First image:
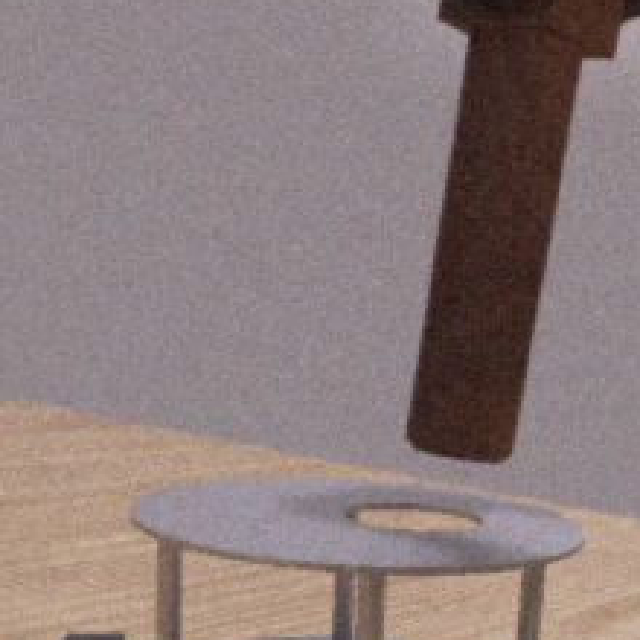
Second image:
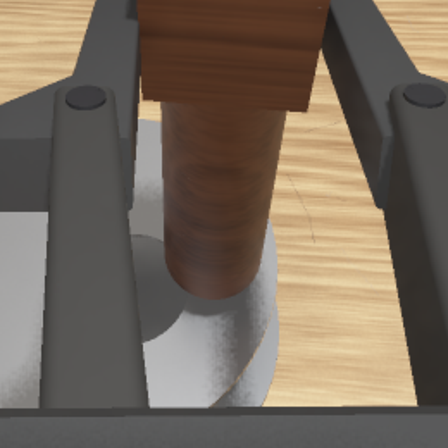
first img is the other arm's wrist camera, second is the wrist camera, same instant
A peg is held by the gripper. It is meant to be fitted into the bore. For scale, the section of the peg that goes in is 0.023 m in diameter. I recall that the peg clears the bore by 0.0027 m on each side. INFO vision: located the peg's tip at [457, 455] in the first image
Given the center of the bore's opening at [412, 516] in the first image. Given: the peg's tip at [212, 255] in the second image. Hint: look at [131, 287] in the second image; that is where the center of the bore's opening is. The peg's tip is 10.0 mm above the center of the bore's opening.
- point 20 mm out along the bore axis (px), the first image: [418, 415]
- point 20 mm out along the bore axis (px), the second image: [120, 247]
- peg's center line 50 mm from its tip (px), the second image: [220, 145]
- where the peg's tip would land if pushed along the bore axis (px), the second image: [215, 274]
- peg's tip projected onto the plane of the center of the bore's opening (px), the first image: [453, 502]
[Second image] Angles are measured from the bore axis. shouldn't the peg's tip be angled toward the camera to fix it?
yes
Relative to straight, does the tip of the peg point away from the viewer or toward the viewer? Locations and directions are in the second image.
away
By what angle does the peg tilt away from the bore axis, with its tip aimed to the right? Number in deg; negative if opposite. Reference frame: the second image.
-5
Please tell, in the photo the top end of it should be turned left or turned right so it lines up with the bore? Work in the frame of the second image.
left
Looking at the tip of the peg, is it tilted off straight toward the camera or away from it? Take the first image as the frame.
Toward
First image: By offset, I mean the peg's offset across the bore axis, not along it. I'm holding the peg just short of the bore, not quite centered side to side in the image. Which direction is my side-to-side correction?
Leftward.
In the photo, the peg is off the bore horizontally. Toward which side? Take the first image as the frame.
The right side
